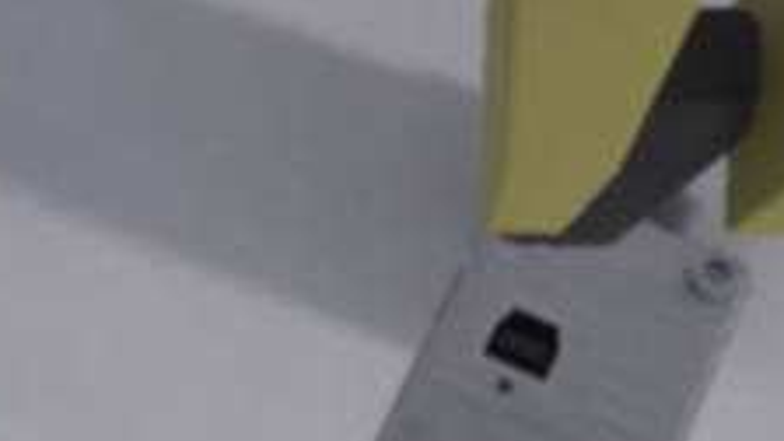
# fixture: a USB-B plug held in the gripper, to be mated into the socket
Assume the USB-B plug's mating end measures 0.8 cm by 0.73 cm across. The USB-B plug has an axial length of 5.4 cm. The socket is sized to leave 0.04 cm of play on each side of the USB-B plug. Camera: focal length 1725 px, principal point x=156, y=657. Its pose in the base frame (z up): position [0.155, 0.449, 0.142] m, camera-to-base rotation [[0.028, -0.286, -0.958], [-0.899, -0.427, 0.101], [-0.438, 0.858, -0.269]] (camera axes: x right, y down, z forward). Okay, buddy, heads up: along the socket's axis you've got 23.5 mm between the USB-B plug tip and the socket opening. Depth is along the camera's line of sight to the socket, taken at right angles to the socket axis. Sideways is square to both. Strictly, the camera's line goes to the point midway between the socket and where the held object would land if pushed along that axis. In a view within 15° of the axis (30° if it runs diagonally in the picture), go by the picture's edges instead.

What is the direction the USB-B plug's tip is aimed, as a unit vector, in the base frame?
[-0.96, 0.14, -0.24]
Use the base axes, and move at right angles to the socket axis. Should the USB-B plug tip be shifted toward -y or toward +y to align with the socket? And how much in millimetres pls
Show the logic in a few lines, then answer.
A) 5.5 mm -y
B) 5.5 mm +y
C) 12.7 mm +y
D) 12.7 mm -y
Move to the right ≈ 5.5 mm, along [0.00, -1.00, 0.00]
Move away from the viewer ≈ 0.0 mm, along [0.00, 0.00, -1.00]
y: 5.5 × -1.0 + 0.0 × 0.0 = -5.5 mm
Final answer: A
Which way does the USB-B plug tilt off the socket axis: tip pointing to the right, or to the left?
Left
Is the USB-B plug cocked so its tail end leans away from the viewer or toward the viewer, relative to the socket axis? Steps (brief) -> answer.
If it were straight, the USB-B plug would be seen about 33° from end-on
It's seen about 20° from end-on
Its tail end leans 33 - 20 = 13° toward the viewer, so its tip points away from the viewer
Final answer: Toward
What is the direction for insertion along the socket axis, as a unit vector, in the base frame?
[-1.00, 0.00, 0.00]
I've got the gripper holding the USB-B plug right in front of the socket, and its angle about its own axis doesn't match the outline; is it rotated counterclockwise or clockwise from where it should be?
It's rotated 25° counterclockwise from where it should be.
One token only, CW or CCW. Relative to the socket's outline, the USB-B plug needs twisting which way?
CW
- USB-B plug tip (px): x=529, y=225
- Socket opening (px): x=525, y=342
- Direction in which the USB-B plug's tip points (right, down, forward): [-0.04, 0.01, 1.00]
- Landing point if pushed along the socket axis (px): x=485, y=324
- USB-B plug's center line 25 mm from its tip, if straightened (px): x=588, y=91
